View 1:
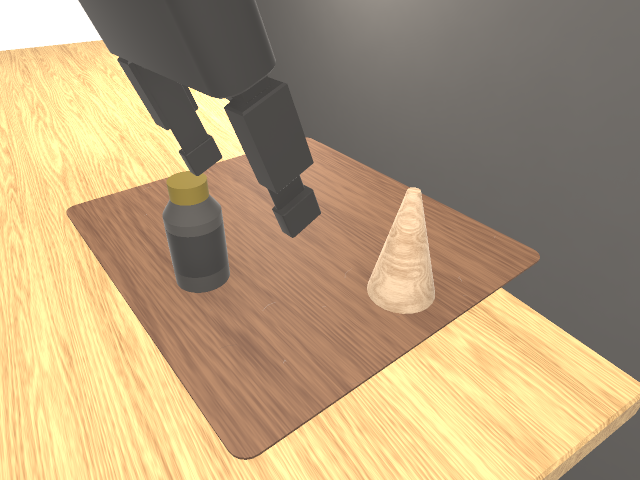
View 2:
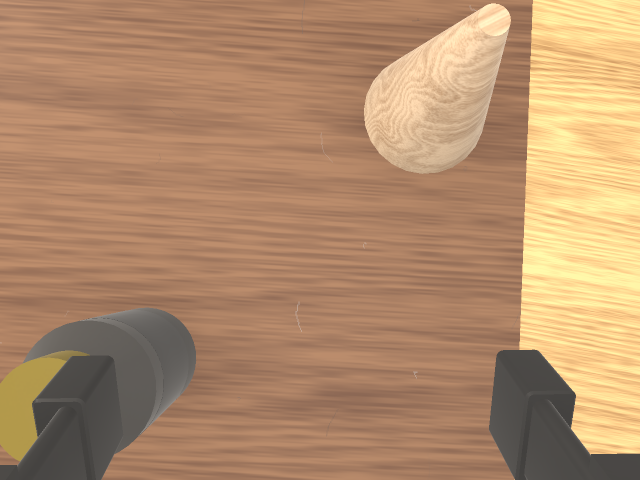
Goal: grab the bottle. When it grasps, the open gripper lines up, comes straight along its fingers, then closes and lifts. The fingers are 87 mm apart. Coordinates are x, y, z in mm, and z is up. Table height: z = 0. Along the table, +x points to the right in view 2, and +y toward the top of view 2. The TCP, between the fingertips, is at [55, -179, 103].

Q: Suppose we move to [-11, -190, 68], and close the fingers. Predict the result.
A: It's held firmly, and lifts cleanly.

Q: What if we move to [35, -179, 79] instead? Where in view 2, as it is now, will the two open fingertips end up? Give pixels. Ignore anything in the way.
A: [75, 378] and [390, 373]

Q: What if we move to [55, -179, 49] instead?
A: [175, 360] and [436, 356]

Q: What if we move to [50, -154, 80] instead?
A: [130, 285] and [442, 282]

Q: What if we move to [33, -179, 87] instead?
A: [54, 384] and [388, 379]

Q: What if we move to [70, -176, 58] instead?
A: [215, 353] and [488, 349]

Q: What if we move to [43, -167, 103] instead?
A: [66, 341] and [438, 337]

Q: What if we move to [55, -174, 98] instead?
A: [126, 371] and [484, 366]

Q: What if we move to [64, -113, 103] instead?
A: [163, 116] and [523, 115]
